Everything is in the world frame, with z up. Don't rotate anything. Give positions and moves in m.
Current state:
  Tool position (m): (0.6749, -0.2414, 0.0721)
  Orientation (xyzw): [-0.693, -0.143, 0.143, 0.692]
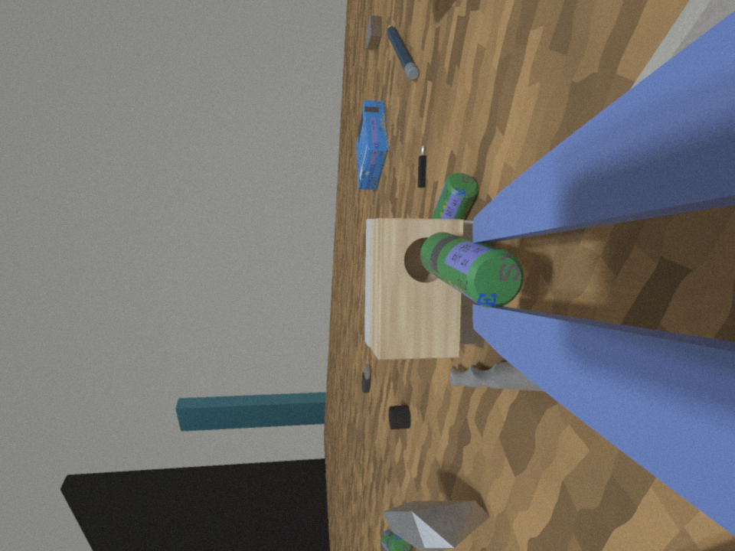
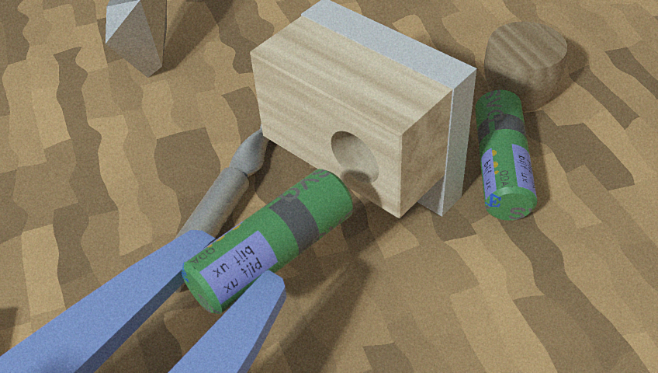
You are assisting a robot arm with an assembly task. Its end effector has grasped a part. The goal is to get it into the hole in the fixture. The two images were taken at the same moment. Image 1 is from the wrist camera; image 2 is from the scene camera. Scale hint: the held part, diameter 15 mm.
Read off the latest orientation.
[-0.693, -0.143, 0.143, 0.692]
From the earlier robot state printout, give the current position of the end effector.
(0.6749, -0.2414, 0.0721)
